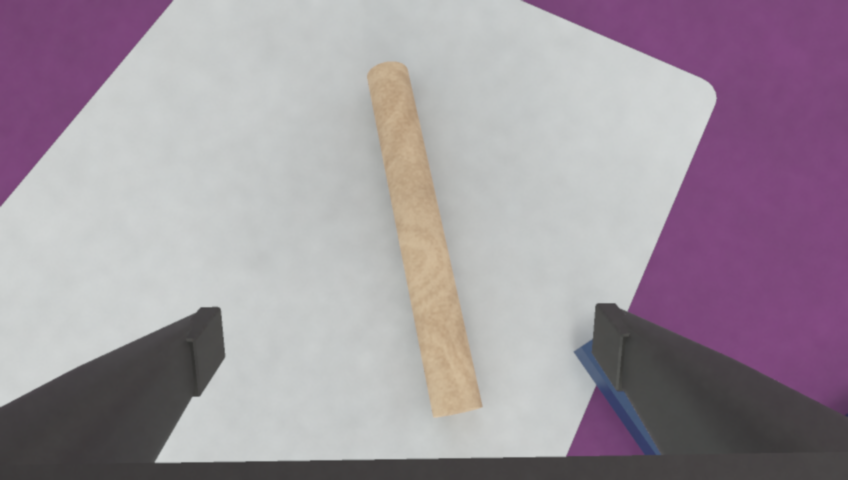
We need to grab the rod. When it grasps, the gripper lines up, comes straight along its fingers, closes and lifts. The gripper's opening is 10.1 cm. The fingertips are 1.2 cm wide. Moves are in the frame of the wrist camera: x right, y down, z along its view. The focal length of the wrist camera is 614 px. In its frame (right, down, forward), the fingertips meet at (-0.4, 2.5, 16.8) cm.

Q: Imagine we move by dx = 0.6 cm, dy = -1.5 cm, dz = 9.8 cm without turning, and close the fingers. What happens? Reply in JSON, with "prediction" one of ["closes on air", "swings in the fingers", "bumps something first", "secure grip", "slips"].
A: {"prediction": "secure grip"}

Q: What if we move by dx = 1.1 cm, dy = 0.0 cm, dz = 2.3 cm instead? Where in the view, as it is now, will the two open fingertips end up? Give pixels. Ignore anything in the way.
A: (282, 321) and (606, 317)

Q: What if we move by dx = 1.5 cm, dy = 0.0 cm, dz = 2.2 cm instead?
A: (296, 321) and (622, 318)

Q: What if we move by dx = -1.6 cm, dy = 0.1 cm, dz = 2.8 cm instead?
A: (201, 322) and (518, 319)

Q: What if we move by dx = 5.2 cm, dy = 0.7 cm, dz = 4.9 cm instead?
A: (418, 332) and (702, 329)
